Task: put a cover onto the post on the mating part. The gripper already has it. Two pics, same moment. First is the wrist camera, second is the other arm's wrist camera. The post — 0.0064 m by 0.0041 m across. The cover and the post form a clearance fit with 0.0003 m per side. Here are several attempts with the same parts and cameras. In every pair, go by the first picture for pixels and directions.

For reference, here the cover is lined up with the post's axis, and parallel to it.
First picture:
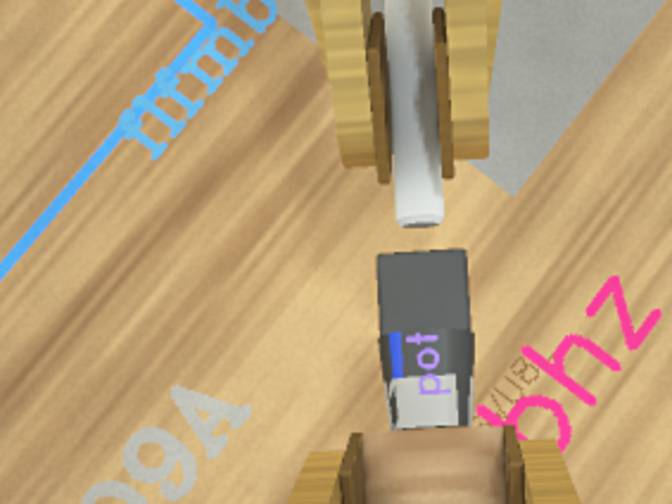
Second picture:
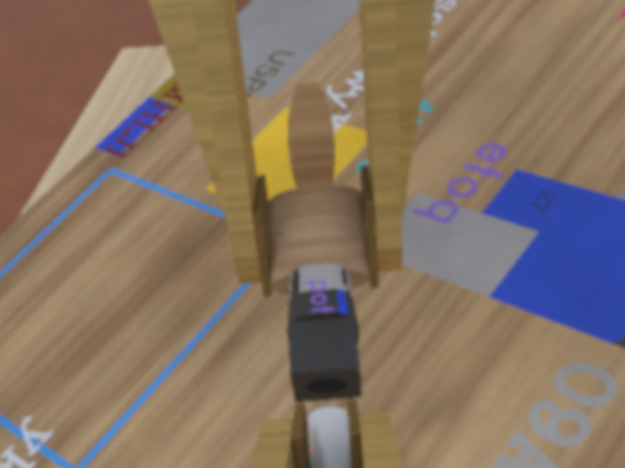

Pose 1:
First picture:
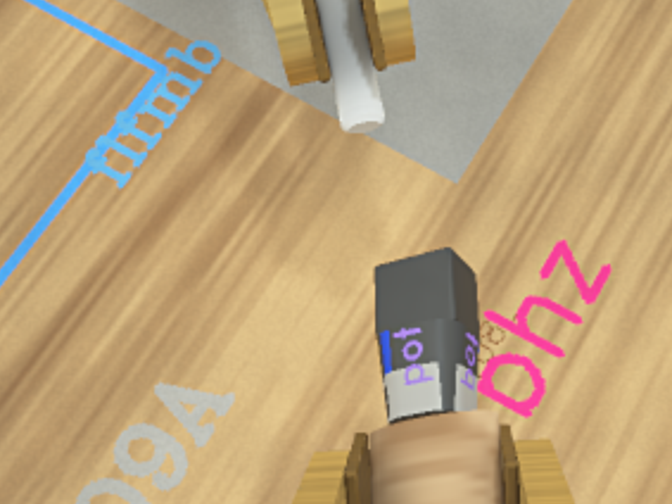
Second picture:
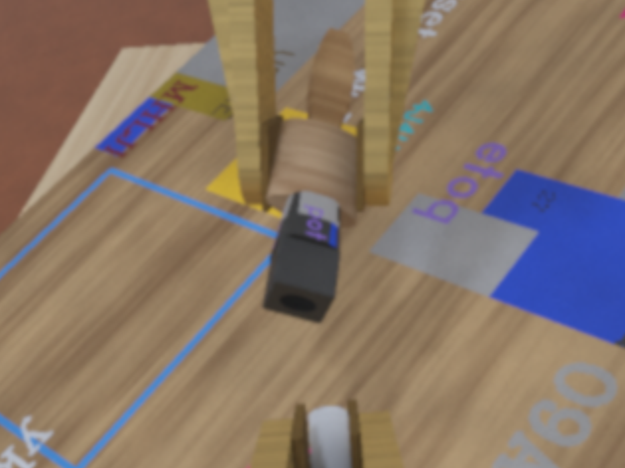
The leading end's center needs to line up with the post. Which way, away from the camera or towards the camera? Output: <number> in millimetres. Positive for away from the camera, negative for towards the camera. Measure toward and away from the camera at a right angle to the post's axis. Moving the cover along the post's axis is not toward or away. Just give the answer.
-1.2
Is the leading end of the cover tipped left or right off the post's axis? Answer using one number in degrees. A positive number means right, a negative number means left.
9
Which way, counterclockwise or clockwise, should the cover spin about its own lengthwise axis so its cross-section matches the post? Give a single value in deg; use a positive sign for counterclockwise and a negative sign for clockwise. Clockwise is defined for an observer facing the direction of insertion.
-21
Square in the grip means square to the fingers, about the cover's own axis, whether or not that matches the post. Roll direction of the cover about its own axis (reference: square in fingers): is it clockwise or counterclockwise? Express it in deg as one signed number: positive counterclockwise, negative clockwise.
22
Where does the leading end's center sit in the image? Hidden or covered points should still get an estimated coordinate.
(425, 269)
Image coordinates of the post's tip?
(364, 127)
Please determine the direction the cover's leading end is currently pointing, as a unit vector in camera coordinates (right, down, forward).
[-0.03, -0.93, 0.36]

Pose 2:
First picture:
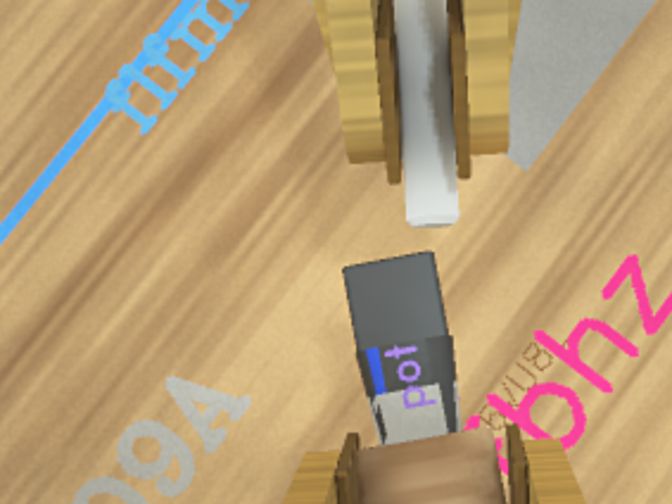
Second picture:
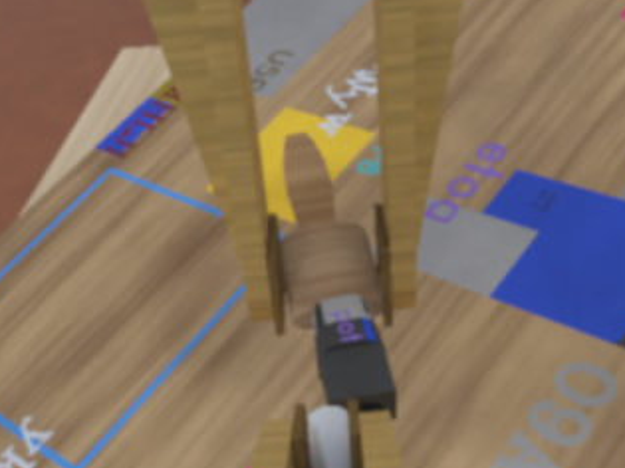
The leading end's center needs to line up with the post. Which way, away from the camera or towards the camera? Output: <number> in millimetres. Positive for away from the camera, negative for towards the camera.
-6.1
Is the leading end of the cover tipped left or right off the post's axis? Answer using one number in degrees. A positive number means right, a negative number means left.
-7
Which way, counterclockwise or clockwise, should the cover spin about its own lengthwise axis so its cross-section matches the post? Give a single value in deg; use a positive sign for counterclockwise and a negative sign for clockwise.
0
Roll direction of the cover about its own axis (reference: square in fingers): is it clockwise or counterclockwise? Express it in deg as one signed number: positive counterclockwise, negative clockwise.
0
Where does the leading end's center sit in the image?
(389, 263)
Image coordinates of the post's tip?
(433, 225)
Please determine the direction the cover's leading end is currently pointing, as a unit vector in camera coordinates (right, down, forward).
[-0.18, -0.98, 0.04]
